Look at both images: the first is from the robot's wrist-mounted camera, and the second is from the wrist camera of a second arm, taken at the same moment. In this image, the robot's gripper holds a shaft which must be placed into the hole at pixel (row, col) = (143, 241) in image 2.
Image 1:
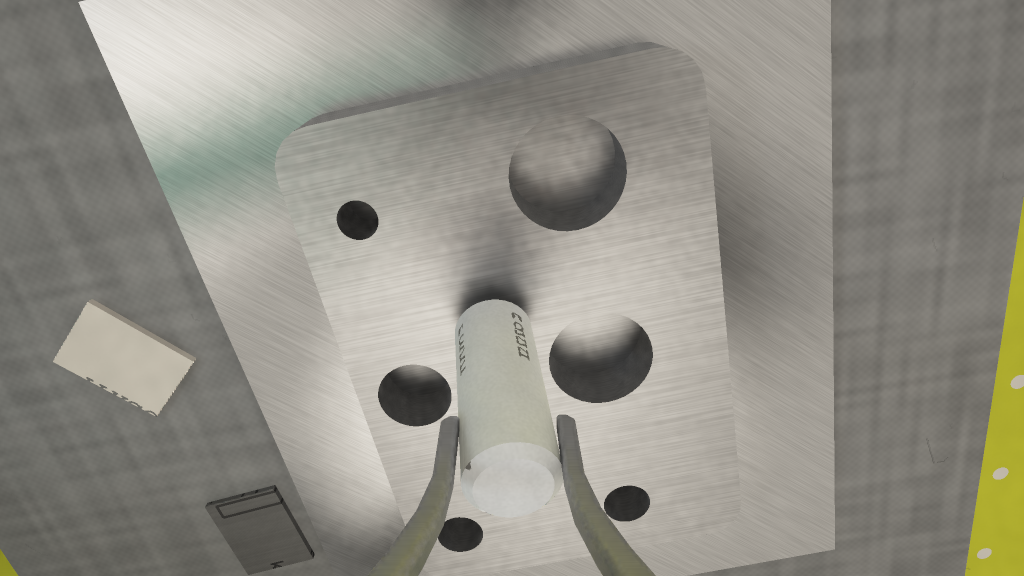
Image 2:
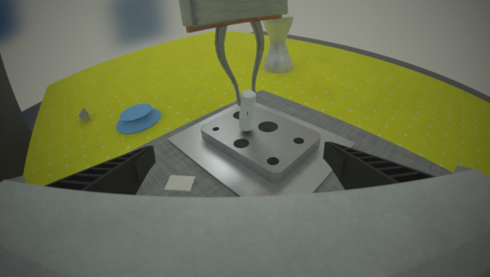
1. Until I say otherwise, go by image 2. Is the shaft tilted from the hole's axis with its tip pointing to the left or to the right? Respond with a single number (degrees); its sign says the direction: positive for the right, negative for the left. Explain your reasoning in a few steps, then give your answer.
Tip at (245, 127)
50 mm back along its center line: (248, 94)
If it were straight, that would be at (243, 93)
The difference has a component of 4.7 px to the right
At about 0.83 px/mm, that's 4.7 / 0.83 = 5.7 mm
Its rear end leans asin(5.7 / 50) = 7° that way, so its tip points to the left
Answer: -7
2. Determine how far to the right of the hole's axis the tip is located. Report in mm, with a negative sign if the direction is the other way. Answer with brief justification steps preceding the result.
Tip at (245, 127), hole at (241, 143)
Gap along the axis ≈ 3.1 mm
Pushed straight in, it lands at (245, 129)
Its miss has a component of 5.6 px to the right
Scale that way ≈ 0.78 px/mm
Offset = 5.6 / 0.78 = 7.2 mm
Answer: 7.2
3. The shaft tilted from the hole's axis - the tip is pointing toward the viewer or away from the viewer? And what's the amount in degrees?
away, 4°
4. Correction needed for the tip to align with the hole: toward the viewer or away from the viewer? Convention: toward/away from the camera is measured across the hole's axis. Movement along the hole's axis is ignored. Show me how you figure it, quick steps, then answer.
Image 2: tip at (245, 127), hole at (241, 143)
Image 1: tip at (492, 327), hole at (414, 396)
Let g be the gap along the axis, d the offset away from image 2's camera, and s the offset to the right in image 2
s ≈ 7.1 mm
In image 2 it looks 19.9 mm out along the axis: 0.81 g + 0.59 d - 0.01 s = 19.9
In image 1 it looks -19.5 mm out along the axis: 0.56 g - 0.79 d + 0.26 s = -19.5
Solving: g = 3.3 mm, d = 29.3 mm
Answer: toward
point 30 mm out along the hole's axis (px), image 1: (401, 471)
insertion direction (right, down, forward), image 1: [-0.03, -0.41, 0.91]
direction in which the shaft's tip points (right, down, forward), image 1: [-0.10, -0.51, 0.86]
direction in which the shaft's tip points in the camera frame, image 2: [-0.05, 0.79, 0.61]
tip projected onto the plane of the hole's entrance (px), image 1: (492, 322)
